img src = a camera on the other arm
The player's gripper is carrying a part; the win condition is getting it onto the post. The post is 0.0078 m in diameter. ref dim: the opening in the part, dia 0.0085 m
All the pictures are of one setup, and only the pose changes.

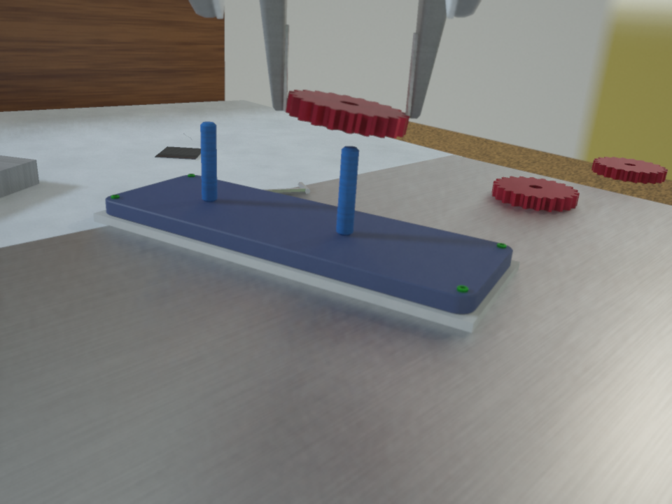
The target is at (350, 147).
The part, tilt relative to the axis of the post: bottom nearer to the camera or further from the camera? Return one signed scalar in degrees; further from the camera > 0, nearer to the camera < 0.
0

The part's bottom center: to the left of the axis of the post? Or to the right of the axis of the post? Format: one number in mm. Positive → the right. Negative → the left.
-2.8

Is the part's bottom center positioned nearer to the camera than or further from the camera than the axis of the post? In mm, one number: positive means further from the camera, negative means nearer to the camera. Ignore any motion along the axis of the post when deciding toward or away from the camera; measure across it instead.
8.9

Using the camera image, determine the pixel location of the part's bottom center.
(345, 122)

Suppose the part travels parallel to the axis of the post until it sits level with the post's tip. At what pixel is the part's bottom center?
(344, 142)

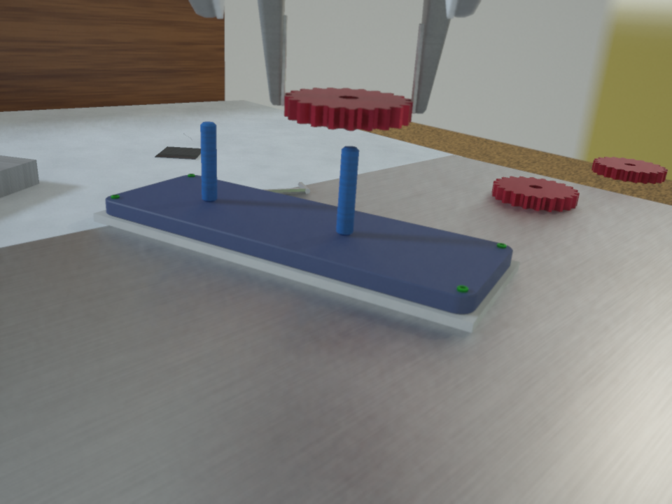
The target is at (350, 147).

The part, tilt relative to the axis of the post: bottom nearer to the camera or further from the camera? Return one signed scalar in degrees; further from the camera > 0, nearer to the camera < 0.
2

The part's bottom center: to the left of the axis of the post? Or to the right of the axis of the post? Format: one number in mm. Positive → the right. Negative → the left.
-2.1

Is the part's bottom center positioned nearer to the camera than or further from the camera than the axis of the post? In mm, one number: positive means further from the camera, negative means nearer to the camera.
-0.7

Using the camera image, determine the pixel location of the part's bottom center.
(347, 117)

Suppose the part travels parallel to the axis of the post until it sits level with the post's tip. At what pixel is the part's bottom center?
(345, 147)

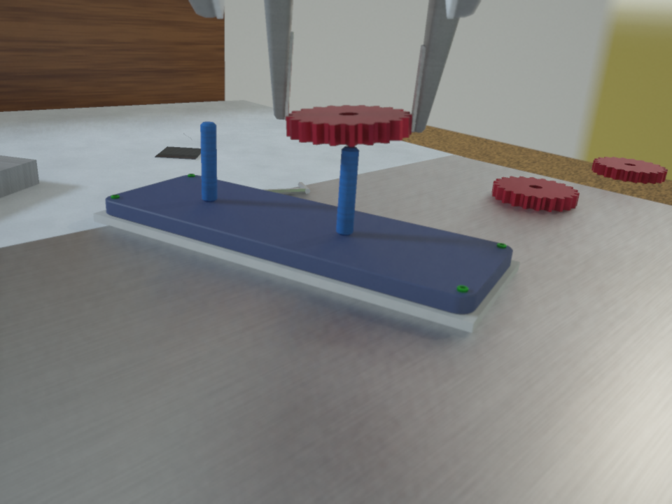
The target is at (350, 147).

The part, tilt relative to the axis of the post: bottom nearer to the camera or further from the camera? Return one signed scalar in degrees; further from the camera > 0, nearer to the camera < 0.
0

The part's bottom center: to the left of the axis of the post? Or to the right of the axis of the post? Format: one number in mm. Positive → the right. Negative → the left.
-1.1

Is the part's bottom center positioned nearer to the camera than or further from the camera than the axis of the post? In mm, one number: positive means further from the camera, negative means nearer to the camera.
1.5

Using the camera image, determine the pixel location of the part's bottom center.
(348, 133)

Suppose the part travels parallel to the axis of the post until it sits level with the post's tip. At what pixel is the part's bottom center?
(347, 146)

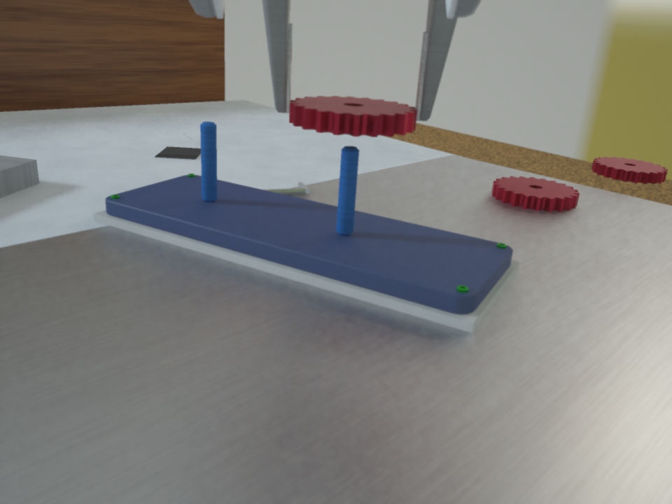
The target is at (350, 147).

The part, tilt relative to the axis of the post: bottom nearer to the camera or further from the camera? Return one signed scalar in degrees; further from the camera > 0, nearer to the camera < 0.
0

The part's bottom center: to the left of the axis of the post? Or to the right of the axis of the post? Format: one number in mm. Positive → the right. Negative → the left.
0.0

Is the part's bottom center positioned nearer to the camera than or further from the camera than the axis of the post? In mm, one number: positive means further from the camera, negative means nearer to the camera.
0.0

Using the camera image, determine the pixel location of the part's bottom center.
(352, 124)

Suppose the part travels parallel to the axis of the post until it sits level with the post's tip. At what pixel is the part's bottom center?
(350, 147)

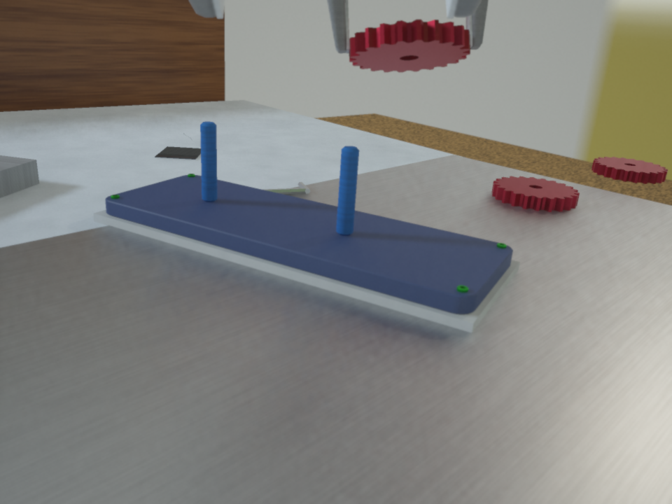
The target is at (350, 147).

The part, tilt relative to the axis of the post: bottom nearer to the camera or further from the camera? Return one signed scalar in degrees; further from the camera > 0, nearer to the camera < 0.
-18

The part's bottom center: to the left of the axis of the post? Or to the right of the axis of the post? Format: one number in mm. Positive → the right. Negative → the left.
22.1

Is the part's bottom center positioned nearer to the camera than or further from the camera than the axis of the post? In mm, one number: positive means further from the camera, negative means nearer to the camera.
26.0

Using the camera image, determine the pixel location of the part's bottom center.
(409, 58)

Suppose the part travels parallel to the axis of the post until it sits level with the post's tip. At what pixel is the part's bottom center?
(401, 139)

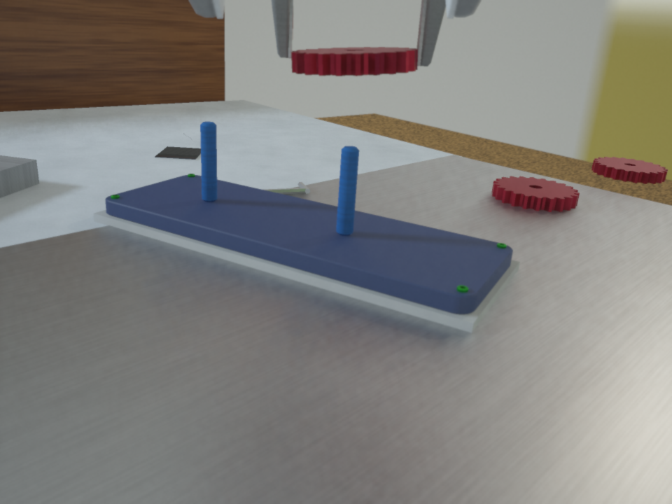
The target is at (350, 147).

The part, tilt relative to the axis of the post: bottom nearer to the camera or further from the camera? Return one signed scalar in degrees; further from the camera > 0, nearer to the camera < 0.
0

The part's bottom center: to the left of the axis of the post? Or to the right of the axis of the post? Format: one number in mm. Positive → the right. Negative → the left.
-0.6

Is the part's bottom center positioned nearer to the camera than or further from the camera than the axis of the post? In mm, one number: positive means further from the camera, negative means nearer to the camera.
10.5

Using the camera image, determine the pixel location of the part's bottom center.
(354, 70)

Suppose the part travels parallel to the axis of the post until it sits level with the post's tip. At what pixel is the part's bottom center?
(349, 142)

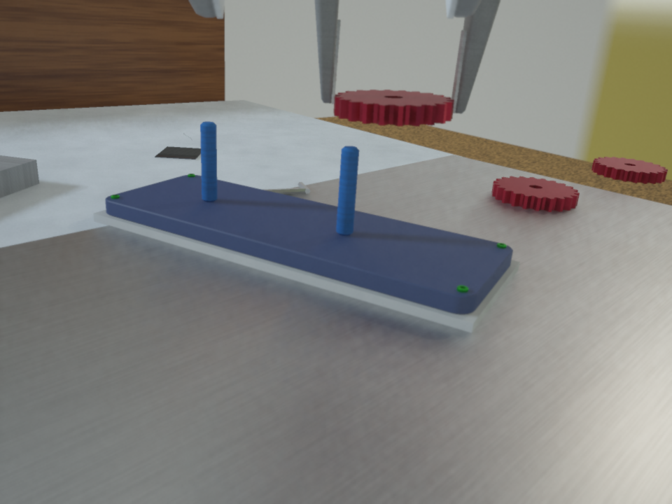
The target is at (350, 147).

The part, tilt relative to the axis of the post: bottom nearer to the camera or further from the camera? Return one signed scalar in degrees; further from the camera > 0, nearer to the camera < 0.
0

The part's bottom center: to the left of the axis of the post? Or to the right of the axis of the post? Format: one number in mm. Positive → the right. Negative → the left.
17.2

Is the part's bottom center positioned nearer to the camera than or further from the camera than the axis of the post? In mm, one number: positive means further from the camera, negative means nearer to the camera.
19.9

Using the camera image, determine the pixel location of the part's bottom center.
(392, 115)

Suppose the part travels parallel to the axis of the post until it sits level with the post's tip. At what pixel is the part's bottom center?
(390, 141)

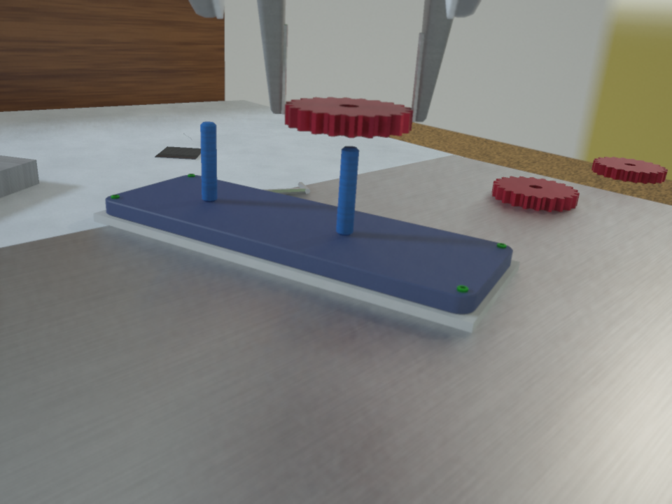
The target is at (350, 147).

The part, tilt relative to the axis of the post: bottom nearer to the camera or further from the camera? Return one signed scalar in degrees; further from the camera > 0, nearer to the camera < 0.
0

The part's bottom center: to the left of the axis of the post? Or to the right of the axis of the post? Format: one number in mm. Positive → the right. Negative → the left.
-1.7

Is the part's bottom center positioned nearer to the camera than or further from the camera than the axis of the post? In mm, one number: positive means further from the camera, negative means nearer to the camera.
-1.4

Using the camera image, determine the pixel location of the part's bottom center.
(347, 125)

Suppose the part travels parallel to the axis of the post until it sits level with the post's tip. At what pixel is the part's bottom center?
(346, 147)
